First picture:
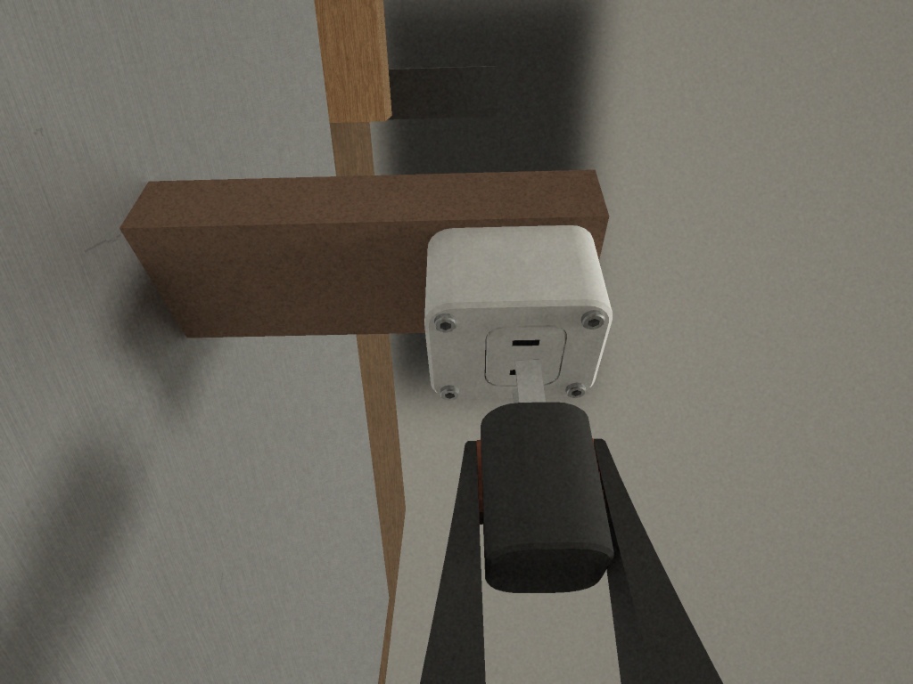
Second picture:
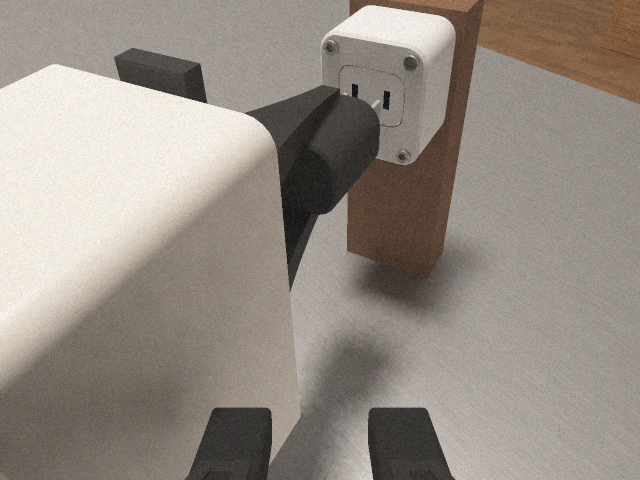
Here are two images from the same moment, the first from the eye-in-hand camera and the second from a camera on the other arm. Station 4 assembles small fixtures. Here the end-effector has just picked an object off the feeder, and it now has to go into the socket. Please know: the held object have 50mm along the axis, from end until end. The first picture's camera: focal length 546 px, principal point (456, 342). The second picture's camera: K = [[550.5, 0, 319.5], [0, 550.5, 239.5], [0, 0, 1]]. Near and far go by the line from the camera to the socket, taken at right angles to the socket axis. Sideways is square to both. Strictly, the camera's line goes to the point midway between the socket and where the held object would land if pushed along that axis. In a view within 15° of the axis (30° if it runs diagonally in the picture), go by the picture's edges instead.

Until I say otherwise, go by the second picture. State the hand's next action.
It's lined up and straight, so slide it straight in.
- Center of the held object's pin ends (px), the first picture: (525, 375)
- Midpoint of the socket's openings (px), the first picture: (524, 358)
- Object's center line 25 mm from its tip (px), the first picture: (534, 460)
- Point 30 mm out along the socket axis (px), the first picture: (535, 457)
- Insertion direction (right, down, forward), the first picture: [-0.01, -0.76, 0.65]
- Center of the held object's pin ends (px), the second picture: (362, 104)
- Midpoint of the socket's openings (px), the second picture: (370, 96)
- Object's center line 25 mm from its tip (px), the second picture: (330, 136)
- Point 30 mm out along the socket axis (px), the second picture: (332, 134)
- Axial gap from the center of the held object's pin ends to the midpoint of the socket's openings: 6.1 mm
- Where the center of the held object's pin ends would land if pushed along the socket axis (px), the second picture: (369, 97)
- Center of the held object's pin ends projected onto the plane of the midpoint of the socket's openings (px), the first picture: (523, 357)
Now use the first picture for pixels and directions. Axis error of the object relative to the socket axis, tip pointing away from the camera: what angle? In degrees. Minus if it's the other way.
0
